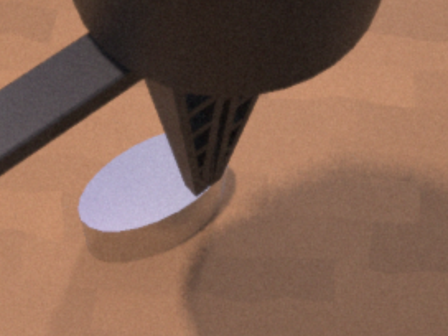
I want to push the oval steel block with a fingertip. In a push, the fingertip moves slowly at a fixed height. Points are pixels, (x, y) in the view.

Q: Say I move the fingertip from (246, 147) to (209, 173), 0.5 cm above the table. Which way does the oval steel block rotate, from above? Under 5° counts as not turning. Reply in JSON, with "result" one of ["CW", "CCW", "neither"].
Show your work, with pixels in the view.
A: In the view, it goes mostly left.
The center of mass is at (155, 197). Projected to the push's height, it's at (156, 209).
The push's line passes through the center of mass.
Pushing left, through the center of mass, slides it with almost no turn.
Answer: {"result": "neither"}
